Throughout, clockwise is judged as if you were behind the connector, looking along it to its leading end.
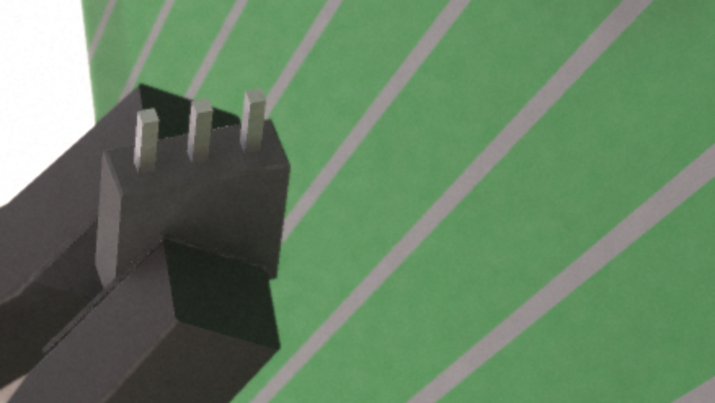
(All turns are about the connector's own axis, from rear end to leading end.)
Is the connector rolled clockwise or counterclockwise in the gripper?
Clockwise
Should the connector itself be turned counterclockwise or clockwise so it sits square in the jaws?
Counterclockwise
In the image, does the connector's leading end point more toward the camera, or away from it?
Toward
